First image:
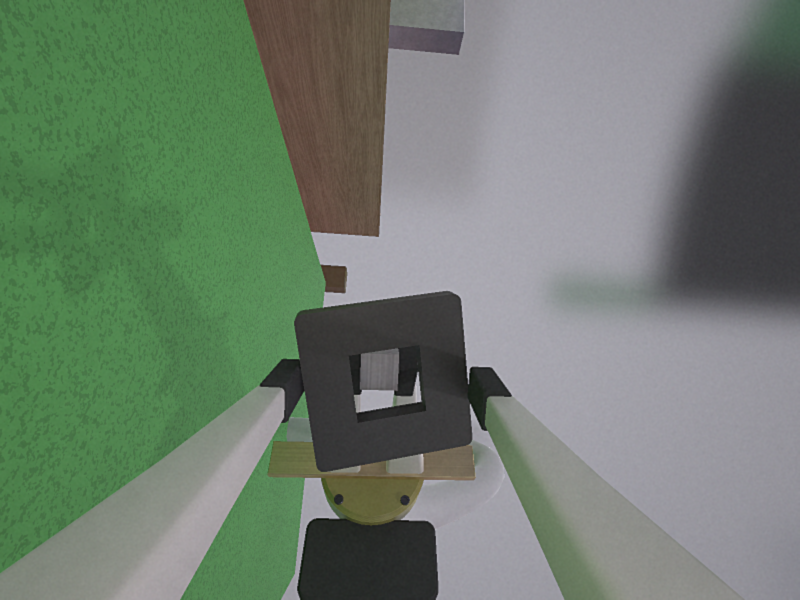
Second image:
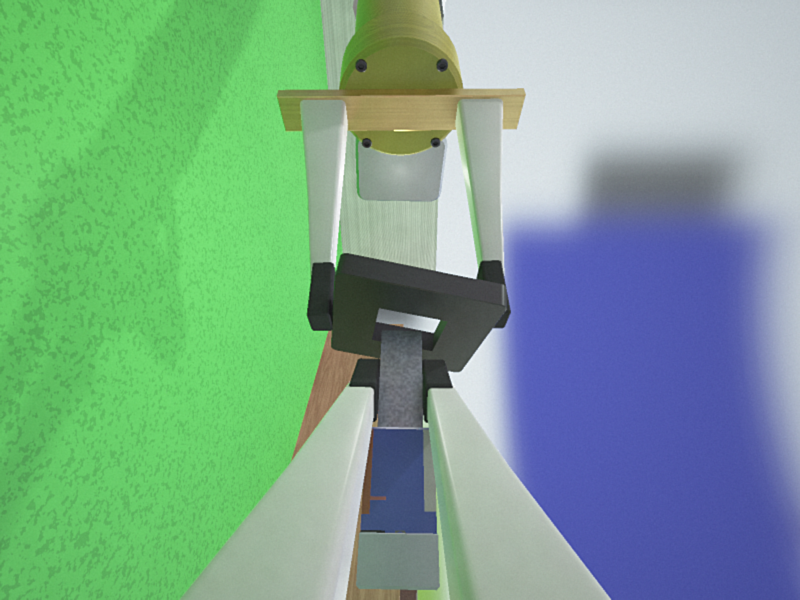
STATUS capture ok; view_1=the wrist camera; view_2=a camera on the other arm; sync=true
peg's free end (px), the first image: (379, 372)
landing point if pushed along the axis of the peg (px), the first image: (385, 372)
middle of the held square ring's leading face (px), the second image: (407, 331)
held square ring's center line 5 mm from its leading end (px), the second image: (409, 317)
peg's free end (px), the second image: (401, 340)

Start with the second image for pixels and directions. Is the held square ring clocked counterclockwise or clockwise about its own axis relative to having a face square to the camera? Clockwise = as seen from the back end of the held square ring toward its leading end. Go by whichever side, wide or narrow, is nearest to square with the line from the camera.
counterclockwise

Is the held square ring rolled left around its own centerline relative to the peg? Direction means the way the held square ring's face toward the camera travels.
no

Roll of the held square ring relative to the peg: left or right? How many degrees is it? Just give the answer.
right, 9°

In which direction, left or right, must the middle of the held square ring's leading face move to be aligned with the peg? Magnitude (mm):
left, 1.8 mm
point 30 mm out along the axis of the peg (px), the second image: (402, 261)
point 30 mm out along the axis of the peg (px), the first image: (379, 413)
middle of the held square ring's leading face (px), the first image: (385, 375)

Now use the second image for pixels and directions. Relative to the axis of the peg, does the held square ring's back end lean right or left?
right

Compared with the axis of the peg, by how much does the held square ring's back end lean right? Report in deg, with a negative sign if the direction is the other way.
6

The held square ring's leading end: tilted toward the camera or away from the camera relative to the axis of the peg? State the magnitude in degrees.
0°

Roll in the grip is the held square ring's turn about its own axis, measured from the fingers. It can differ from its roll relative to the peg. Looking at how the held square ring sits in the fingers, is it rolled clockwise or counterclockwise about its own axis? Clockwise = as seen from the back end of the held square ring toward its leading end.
counterclockwise
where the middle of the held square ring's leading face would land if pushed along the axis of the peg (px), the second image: (407, 340)
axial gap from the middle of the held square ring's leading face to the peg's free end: 3.0 mm
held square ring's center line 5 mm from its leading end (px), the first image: (387, 381)

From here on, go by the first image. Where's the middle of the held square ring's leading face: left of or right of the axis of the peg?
right

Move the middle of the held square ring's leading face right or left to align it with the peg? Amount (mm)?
left, 1.8 mm
